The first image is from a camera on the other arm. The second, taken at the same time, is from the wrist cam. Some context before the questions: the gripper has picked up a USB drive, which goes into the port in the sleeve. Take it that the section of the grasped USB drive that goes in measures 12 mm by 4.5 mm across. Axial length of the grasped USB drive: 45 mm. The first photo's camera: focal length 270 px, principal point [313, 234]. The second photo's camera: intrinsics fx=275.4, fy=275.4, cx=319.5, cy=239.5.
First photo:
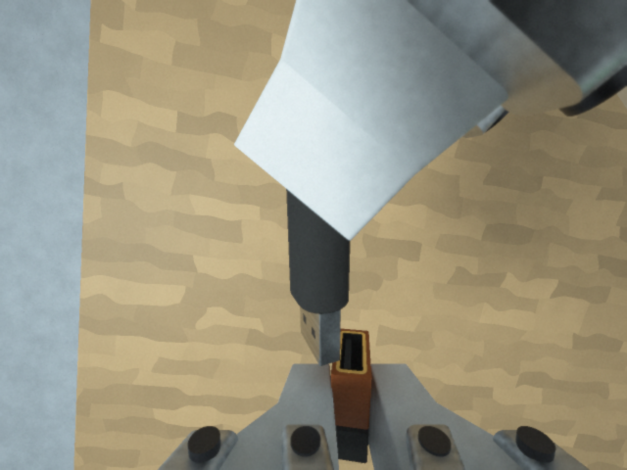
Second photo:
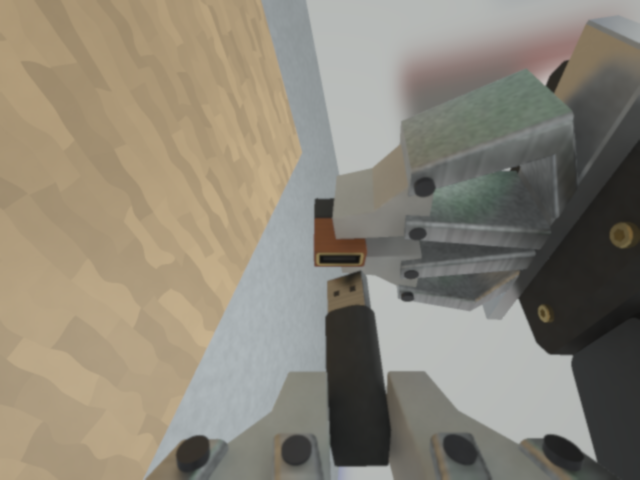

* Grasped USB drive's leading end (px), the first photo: [318, 345]
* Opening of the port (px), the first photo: [351, 350]
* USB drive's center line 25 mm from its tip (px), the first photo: [318, 236]
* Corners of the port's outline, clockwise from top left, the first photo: [342, 332], [362, 334], [363, 371], [339, 369]
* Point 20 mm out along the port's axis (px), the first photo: [354, 267]
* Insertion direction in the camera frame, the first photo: [0.02, 0.96, 0.27]
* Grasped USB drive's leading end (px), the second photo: [346, 278]
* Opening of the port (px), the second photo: [339, 259]
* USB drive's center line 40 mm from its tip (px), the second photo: [358, 434]
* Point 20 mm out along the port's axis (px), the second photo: [343, 323]
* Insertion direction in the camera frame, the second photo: [0.00, -0.76, 0.65]
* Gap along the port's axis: 2.2 mm
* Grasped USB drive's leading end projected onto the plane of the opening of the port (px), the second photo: [346, 272]
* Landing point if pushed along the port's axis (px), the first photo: [318, 354]

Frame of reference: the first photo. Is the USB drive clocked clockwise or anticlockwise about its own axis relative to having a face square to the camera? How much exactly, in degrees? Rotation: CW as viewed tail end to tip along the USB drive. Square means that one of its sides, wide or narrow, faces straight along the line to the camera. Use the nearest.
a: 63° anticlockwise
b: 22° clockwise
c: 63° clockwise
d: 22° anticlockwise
d

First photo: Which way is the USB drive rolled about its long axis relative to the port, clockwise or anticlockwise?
Anticlockwise

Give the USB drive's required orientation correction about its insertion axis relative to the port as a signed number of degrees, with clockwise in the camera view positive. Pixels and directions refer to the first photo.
31°

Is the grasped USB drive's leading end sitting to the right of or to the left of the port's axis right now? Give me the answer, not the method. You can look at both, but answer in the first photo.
Left

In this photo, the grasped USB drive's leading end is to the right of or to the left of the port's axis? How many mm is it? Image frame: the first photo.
Left, 7.3 mm

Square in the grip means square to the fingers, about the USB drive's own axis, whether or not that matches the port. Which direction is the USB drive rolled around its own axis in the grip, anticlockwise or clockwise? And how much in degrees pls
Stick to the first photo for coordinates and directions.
Anticlockwise, 31°

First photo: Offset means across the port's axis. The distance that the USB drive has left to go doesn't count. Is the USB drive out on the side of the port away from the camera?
No

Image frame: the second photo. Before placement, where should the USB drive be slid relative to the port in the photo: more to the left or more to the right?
It should be slid more to the left.

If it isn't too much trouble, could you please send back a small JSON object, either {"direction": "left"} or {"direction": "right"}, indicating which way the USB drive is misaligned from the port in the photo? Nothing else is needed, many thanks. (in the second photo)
{"direction": "right"}

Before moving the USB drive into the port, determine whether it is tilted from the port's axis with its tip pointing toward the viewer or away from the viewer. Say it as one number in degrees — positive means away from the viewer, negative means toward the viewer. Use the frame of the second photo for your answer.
0

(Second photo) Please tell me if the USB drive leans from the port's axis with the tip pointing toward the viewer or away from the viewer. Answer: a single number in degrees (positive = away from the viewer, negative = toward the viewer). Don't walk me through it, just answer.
0
